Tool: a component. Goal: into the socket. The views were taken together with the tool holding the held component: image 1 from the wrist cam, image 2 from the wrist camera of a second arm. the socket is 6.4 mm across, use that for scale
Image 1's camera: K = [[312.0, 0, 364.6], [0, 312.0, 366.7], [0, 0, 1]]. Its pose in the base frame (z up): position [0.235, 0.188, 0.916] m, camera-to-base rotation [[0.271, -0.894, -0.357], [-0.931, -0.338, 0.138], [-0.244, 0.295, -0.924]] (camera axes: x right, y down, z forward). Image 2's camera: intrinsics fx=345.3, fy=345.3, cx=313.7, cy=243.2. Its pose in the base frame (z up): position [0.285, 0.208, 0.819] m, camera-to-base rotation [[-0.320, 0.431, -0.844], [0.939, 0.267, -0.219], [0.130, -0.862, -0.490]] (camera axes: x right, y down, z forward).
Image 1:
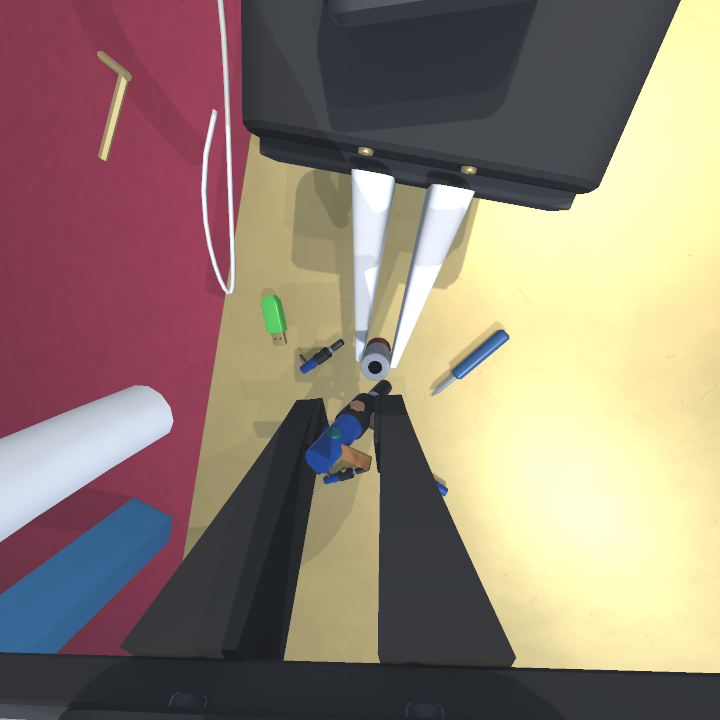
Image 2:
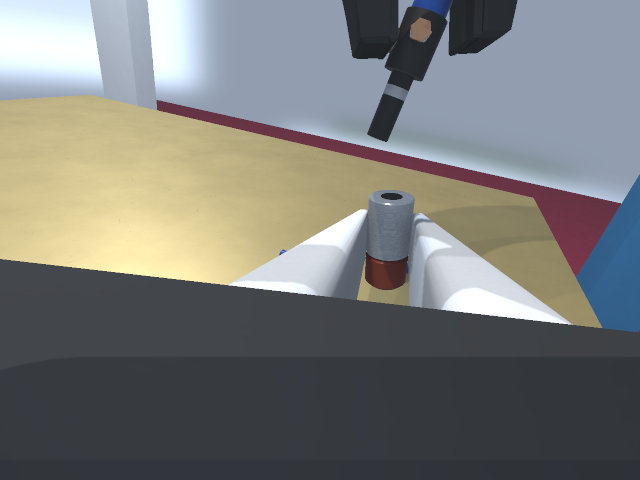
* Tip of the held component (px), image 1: (385, 386)
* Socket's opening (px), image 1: (375, 367)
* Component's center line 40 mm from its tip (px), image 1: (334, 442)
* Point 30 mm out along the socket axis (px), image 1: (369, 395)
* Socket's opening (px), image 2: (391, 196)
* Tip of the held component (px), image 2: (376, 138)
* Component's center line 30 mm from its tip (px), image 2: (425, 19)
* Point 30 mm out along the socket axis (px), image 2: (401, 84)
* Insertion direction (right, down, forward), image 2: [0.02, 0.89, 0.45]
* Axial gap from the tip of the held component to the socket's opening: 16 mm
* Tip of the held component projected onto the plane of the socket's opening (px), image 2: (373, 194)
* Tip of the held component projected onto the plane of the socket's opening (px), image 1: (386, 371)
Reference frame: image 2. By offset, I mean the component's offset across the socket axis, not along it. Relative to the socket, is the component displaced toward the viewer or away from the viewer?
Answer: Away from the viewer
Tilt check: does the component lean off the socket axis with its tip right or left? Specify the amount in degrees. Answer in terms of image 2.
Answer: Left, 20°
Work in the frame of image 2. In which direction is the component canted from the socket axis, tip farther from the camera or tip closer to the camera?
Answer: Closer
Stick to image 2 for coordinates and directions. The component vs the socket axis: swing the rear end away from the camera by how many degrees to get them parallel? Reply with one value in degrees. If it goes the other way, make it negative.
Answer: -7
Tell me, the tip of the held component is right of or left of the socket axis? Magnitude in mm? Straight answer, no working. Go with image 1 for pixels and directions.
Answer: Right, 5 mm
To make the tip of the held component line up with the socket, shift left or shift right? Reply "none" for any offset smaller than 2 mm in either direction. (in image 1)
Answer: Left
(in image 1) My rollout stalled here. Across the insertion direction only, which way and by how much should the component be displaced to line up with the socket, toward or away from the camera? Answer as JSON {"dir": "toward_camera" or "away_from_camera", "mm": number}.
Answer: {"dir": "toward_camera", "mm": 1}
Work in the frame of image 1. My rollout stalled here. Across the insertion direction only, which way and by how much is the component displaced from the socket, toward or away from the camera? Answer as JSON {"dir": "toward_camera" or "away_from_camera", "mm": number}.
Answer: {"dir": "away_from_camera", "mm": 1}
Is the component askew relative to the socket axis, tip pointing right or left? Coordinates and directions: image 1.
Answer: Right
